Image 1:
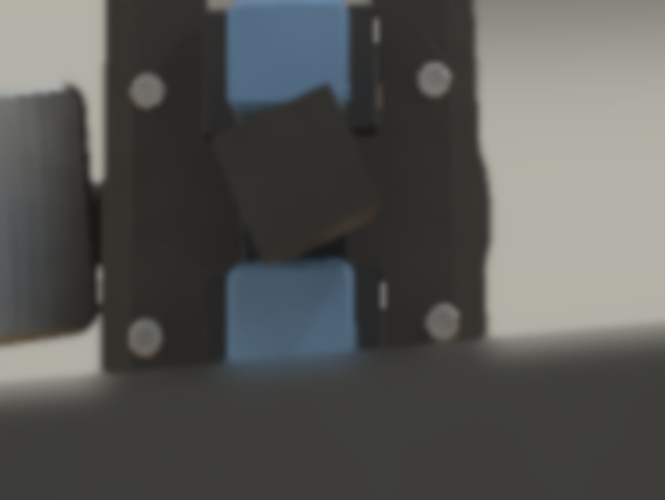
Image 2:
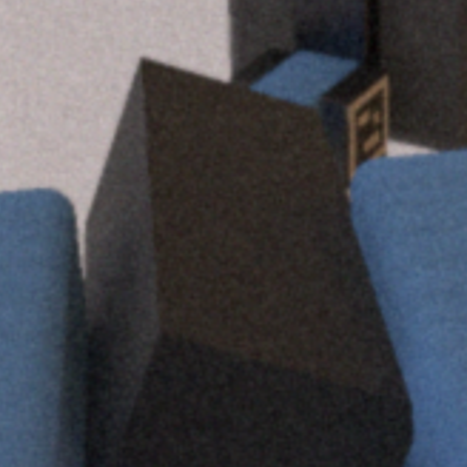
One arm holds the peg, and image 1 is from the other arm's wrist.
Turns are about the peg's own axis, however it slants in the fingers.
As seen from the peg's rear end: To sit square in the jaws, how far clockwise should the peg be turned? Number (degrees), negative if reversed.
-23
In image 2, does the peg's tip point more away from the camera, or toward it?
Away
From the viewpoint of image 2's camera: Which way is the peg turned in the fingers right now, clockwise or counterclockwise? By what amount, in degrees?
23° clockwise
